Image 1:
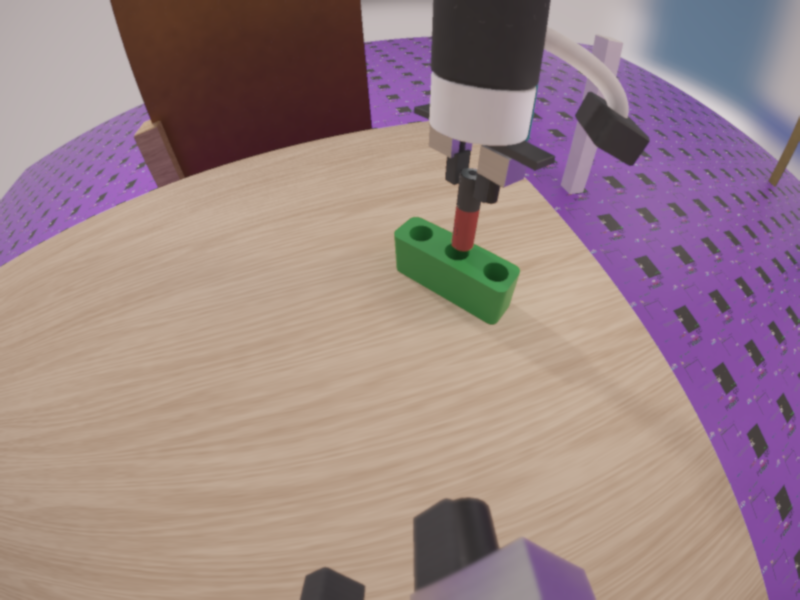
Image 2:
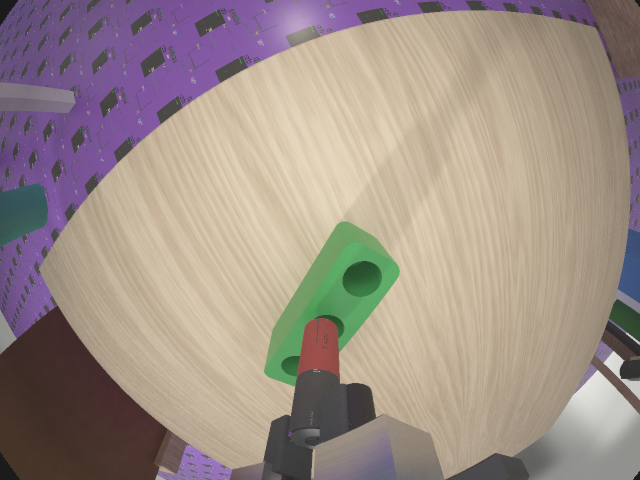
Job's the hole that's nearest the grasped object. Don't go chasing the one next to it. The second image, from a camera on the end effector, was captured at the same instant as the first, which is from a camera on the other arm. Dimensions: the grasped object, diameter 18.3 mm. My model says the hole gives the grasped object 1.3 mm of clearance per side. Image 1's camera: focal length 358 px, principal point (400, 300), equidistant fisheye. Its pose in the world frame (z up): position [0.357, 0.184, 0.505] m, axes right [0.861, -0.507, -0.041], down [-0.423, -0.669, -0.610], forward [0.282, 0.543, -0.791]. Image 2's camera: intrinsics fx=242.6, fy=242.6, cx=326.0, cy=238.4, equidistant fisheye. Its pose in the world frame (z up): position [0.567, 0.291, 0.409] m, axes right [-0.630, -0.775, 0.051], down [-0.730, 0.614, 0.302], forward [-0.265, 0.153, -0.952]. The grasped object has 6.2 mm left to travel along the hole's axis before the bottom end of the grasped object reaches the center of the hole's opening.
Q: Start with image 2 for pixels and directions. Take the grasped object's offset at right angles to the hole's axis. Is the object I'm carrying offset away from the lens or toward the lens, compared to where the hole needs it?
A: It's offset toward the lens.
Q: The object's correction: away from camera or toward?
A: Away from the camera.
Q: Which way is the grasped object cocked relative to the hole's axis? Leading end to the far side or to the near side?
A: far side
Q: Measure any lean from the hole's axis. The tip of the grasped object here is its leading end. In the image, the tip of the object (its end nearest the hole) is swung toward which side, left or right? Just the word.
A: right
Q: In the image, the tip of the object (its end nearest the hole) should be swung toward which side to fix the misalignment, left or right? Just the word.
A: left
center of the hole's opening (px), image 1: (457, 251)
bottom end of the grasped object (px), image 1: (462, 243)
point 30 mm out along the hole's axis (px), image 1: (460, 223)
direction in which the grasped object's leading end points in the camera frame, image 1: [0.00, 0.66, 0.75]
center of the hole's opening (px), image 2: (326, 329)
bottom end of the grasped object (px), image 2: (321, 331)
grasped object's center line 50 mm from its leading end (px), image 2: (316, 407)
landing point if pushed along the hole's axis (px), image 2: (320, 324)
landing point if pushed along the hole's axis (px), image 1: (461, 249)
